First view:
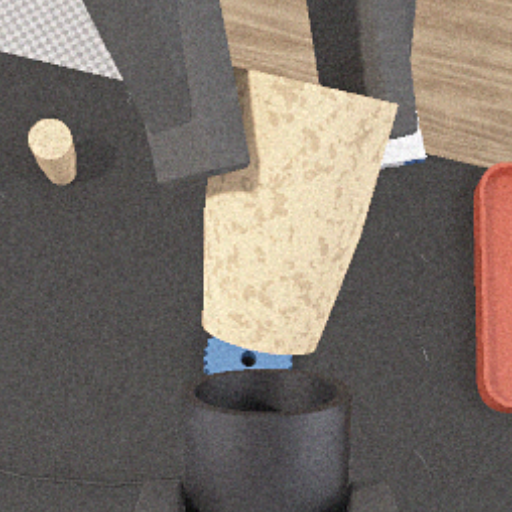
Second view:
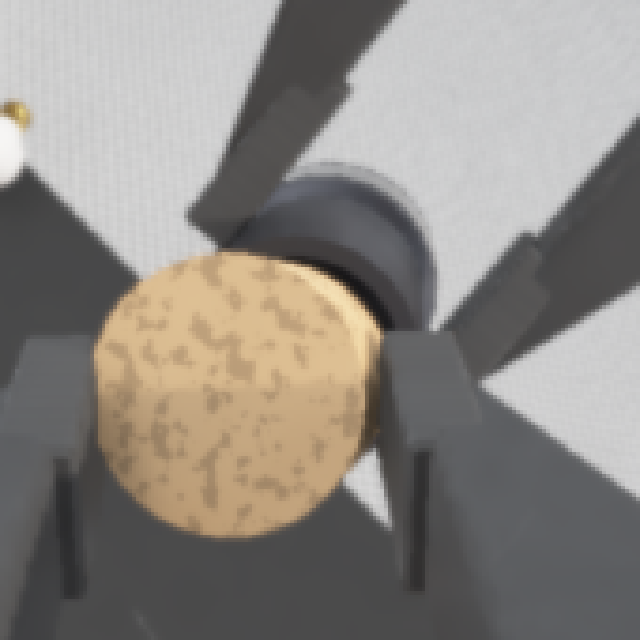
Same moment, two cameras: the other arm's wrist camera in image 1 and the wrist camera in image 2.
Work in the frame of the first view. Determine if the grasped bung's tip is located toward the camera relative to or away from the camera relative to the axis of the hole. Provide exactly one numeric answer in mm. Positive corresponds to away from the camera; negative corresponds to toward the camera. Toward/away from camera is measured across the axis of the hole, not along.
-1.5
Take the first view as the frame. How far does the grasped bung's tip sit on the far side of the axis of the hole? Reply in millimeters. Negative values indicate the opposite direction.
-1.5
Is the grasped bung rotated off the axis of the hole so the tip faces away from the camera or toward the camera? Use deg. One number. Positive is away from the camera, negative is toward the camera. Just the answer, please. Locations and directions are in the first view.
+2.9
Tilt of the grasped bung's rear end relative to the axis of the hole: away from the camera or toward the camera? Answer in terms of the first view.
toward
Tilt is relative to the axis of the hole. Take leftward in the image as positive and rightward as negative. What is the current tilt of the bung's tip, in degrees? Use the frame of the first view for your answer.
11.5°
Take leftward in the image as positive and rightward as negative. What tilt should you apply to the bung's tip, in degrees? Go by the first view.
-11.5°
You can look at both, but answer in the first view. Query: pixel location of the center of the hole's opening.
[266, 390]
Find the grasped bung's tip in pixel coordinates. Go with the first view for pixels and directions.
[259, 335]
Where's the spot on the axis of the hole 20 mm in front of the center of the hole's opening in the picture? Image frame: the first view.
[266, 231]
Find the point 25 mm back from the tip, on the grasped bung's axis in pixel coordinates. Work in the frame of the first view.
[302, 121]
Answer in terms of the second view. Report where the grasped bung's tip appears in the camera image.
[307, 370]
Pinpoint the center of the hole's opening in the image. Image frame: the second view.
[297, 357]
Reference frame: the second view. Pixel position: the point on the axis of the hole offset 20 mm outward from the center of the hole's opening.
[275, 412]
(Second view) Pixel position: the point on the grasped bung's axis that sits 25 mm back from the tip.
[237, 392]
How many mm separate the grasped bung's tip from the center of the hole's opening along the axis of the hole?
7.6 mm
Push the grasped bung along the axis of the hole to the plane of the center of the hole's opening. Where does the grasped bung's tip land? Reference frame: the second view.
[313, 351]
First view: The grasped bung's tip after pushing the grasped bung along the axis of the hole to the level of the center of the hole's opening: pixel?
[259, 393]
